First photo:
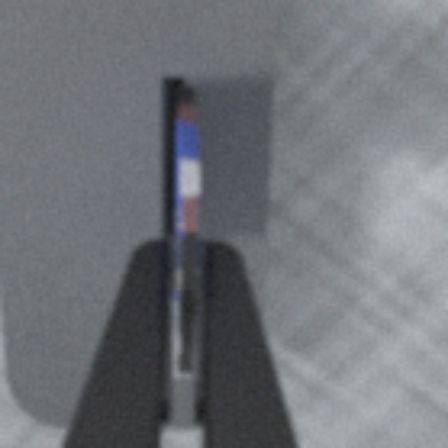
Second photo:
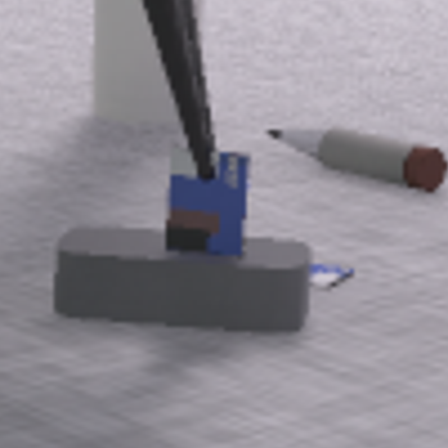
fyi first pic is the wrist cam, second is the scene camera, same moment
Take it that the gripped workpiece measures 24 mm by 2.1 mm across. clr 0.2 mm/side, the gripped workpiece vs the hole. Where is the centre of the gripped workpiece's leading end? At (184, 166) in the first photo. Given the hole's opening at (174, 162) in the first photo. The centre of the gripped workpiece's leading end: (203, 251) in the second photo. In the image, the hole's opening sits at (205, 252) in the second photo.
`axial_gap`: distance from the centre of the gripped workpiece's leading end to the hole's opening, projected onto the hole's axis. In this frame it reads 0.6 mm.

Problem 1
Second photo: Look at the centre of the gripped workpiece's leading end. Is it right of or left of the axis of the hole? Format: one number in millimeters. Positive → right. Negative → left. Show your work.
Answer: Leading end at (203, 251), hole at (205, 252)
Gap along the axis ≈ 0.6 mm
Pushed straight in, it lands at (203, 253)
Its miss has a component of 1.9 px left
Scale that way ≈ 3.23 px/mm
Offset = 1.9 / 3.23 = 0.6 mm
Answer: -0.6
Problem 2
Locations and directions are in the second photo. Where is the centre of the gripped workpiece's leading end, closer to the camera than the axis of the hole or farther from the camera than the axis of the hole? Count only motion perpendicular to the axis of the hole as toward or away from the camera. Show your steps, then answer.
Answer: The second photo: leading end at (203, 251), hole at (205, 252)
The first photo: leading end at (184, 166), hole at (174, 162)
Let g be the gap along the axis, d the offset away from the second photo's camera, and s the offset to the right in the second photo
s ≈ -0.6 mm
In the second photo it looks 0.3 mm out along the axis: 0.97 g + 0.24 d = 0.3
In the first photo it looks 1.3 mm across the axis (right is positive): -0.99 d - 0.16 s = 1.3
Solving: g = 0.6 mm, d = -1.2 mm
Answer: closer
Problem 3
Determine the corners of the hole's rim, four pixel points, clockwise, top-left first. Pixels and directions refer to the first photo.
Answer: (165, 78), (184, 79), (183, 239), (165, 239)
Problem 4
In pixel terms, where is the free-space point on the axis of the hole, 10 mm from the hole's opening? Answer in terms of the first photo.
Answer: (173, 197)
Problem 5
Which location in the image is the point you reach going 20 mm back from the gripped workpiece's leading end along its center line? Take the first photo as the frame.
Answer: (186, 237)
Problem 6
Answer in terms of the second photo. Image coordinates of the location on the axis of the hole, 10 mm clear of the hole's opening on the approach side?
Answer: (206, 221)
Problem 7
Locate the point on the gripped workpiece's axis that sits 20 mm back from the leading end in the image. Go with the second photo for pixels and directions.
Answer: (208, 188)
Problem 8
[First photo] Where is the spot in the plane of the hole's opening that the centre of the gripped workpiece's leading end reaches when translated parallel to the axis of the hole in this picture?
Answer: (184, 164)
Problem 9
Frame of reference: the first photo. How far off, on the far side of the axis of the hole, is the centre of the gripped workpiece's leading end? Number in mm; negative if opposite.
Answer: 0.4
